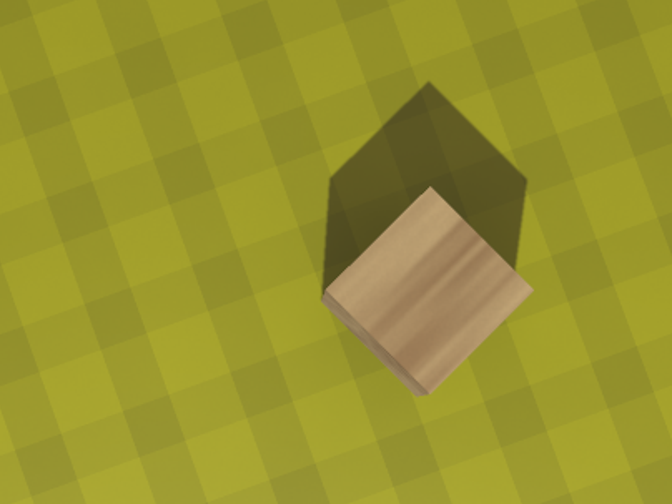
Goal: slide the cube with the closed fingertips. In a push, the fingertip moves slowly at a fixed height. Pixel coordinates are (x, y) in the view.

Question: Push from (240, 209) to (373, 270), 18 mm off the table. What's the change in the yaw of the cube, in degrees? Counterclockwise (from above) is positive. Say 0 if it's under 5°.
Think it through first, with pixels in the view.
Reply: In the view, it goes mostly right.
The center of mass is at (422, 296).
The push's line passes through the center of mass.
Pushing right, through the center of mass, slides it with almost no turn.
Answer: 0
